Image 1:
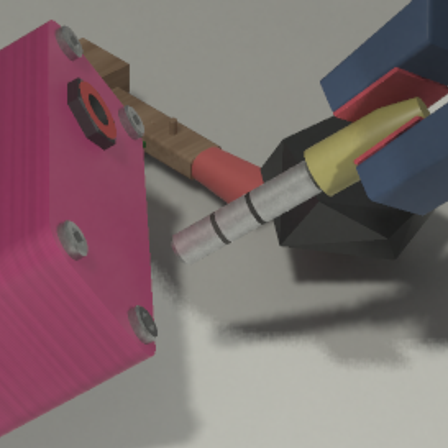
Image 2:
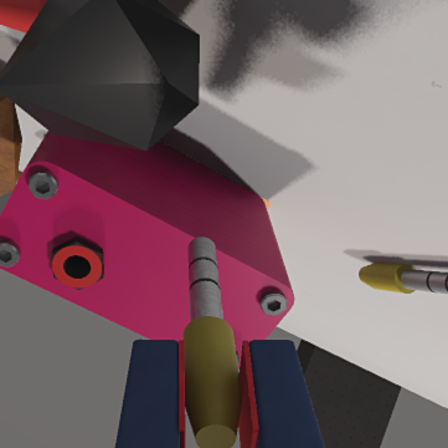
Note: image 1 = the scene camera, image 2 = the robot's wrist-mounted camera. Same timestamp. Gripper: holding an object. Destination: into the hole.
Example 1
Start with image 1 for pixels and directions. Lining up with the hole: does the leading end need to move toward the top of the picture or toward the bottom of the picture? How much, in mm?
30 mm up
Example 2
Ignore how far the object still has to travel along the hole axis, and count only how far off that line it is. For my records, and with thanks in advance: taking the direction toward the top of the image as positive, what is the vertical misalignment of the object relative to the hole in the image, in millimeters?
-30 mm
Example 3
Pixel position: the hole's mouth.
(98, 109)
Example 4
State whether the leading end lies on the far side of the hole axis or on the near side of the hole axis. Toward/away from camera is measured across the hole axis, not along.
near side
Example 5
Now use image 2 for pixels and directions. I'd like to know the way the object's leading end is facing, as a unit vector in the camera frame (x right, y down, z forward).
[0.02, -0.45, 0.89]
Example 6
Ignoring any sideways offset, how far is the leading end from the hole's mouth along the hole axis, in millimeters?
2 mm
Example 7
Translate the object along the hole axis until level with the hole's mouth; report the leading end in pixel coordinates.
(200, 240)
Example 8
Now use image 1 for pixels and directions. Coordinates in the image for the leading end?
(178, 252)
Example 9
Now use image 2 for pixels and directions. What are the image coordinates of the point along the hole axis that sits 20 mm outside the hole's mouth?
(61, 320)
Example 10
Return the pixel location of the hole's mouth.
(77, 267)
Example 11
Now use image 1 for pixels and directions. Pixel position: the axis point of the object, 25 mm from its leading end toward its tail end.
(294, 186)
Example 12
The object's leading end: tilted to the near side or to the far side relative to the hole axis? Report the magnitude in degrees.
1.7 degrees to the far side
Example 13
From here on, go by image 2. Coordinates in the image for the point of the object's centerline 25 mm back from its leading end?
(206, 317)
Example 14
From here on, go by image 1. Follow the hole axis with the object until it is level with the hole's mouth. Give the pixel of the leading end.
(167, 258)
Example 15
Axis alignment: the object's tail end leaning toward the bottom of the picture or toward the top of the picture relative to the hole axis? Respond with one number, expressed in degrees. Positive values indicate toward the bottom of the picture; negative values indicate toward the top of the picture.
-0.9
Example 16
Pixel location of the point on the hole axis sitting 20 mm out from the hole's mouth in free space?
(189, 57)
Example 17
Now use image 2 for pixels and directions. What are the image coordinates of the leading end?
(201, 246)
